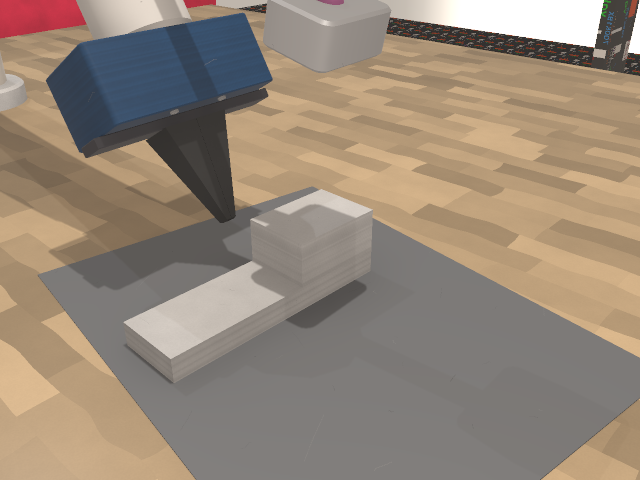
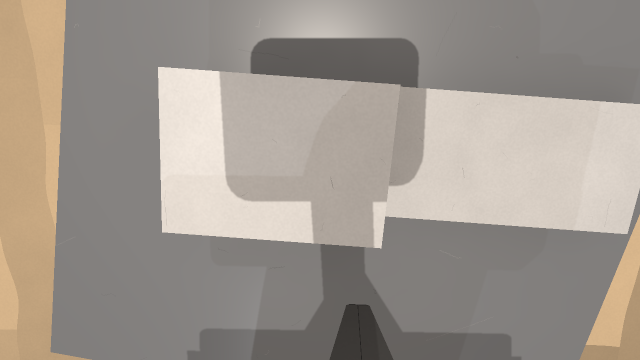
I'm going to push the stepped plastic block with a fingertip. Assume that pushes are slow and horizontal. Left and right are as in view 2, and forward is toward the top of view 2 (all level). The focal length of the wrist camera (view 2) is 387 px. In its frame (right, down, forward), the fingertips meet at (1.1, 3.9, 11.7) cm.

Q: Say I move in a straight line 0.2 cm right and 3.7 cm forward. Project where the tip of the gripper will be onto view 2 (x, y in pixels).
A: (365, 192)

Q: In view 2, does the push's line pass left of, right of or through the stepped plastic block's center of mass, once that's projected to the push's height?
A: Through it

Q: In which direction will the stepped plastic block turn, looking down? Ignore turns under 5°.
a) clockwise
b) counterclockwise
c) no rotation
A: c
